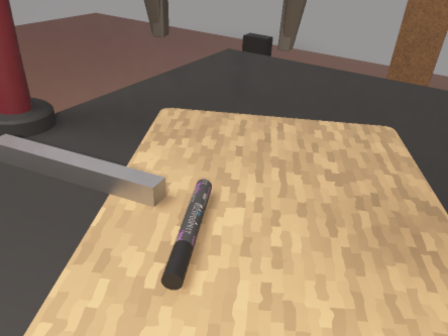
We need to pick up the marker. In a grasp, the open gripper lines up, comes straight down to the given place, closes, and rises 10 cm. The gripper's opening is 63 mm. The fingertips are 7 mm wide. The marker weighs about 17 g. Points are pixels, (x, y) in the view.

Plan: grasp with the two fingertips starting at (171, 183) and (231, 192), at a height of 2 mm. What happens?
A finger catches its edge, and pushes it aside.
